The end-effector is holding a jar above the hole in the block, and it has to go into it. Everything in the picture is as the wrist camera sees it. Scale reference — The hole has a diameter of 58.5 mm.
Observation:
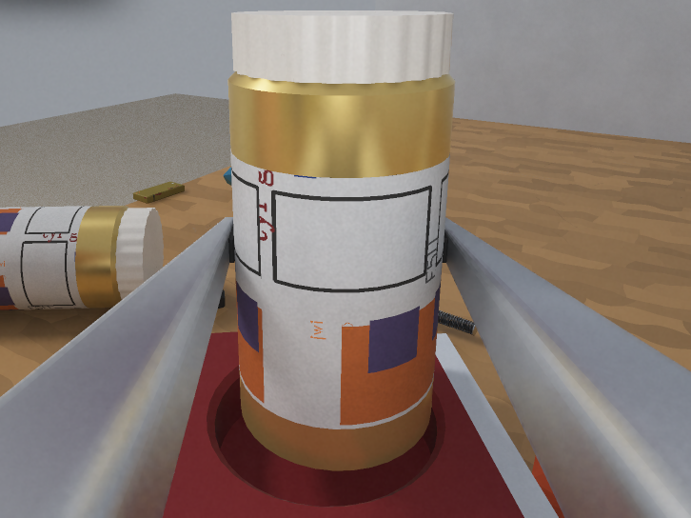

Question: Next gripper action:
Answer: It's lined up and straight, so push it straight in.
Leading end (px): (335, 403)
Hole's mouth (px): (325, 407)
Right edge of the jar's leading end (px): (421, 405)
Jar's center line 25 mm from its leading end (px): (336, 320)
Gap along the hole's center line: 1.3 mm
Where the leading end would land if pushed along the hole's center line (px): (335, 407)
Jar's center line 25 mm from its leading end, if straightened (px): (336, 320)
